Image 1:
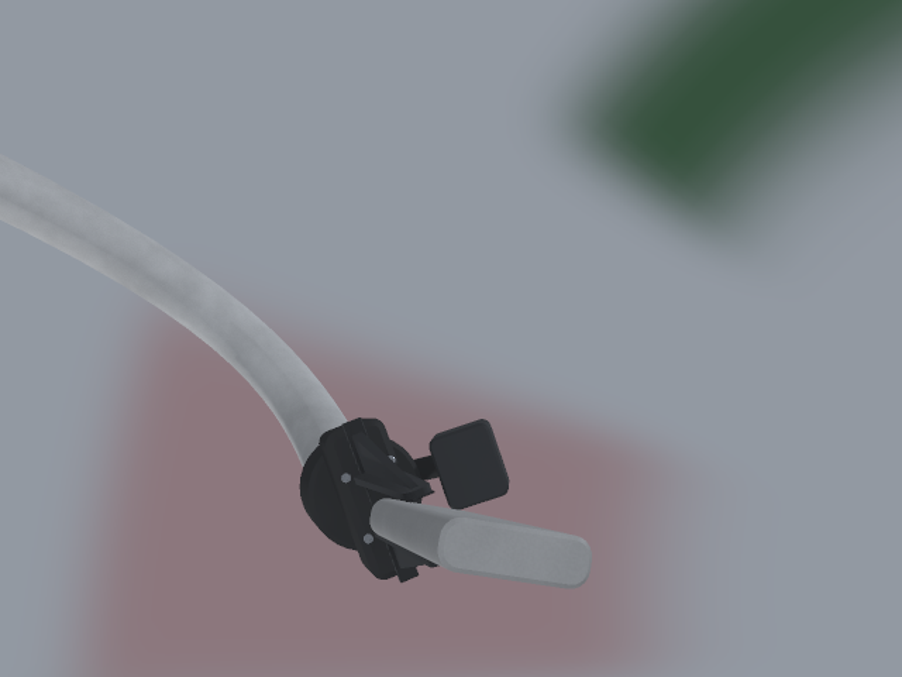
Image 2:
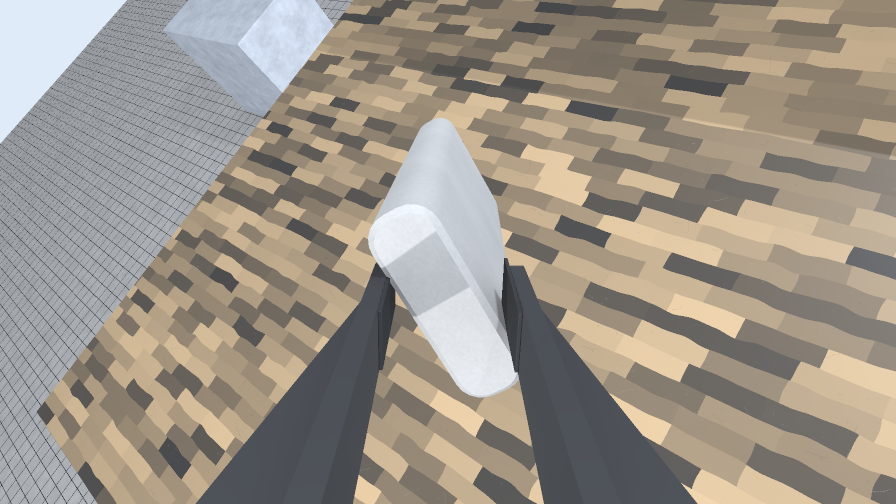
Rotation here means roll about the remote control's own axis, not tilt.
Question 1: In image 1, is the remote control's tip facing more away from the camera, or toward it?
toward
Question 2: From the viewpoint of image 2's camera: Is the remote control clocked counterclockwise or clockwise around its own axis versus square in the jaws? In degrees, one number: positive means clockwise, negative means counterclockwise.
-31
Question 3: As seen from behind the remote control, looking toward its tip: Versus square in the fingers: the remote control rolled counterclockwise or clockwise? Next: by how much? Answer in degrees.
counterclockwise, 31 degrees
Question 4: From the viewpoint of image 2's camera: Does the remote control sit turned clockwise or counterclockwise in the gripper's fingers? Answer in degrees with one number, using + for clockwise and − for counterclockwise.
-31
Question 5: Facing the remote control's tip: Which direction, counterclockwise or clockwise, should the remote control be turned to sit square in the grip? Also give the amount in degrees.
counterclockwise, 31 degrees
